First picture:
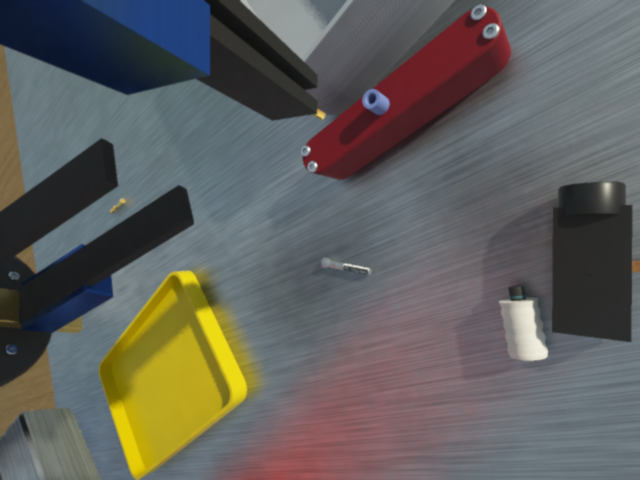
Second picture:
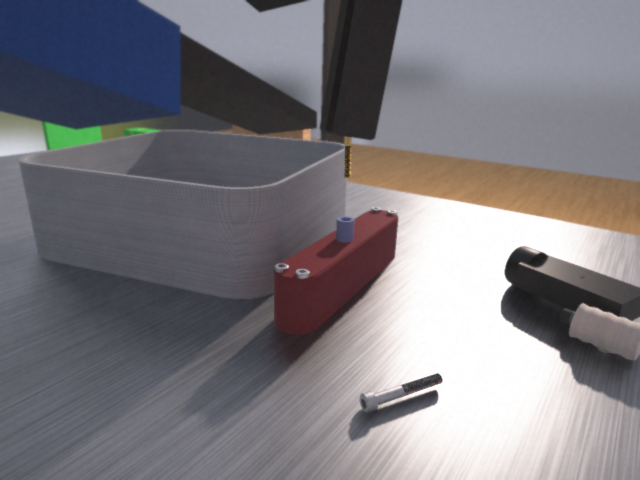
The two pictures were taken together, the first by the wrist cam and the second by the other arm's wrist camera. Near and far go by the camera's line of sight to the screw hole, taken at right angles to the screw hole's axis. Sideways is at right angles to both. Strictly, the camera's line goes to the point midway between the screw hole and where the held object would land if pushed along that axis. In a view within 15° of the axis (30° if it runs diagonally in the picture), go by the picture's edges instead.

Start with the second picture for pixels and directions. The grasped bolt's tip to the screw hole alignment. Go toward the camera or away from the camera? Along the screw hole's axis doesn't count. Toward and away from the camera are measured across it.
away
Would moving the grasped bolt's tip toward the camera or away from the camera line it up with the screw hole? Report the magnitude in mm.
away, 16.1 mm
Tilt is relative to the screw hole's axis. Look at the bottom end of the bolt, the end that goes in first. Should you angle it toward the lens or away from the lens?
away
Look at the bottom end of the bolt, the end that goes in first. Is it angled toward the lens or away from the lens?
toward
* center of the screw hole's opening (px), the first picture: (370, 98)
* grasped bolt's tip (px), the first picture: (322, 116)
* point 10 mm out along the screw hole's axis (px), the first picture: (360, 91)
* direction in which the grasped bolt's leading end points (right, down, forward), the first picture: [0.57, 0.06, 0.82]
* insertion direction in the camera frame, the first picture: [0.57, 0.00, 0.82]
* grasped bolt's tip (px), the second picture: (347, 177)
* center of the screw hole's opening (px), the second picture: (345, 219)
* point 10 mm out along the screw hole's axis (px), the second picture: (346, 199)
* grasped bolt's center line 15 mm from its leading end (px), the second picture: (347, 142)
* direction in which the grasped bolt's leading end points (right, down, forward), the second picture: [0.01, 0.95, 0.30]
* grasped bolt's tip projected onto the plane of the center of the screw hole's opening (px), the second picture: (344, 230)
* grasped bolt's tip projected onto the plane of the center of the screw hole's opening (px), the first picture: (351, 130)
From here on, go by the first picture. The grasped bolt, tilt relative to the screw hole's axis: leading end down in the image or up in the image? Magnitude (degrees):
Can't tell exactly from this view: probably between 22 deg up and 9 deg down. I'd look again from closer, or from another side.
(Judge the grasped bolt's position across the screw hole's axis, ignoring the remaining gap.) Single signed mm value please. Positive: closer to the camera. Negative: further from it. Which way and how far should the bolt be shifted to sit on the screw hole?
0.7
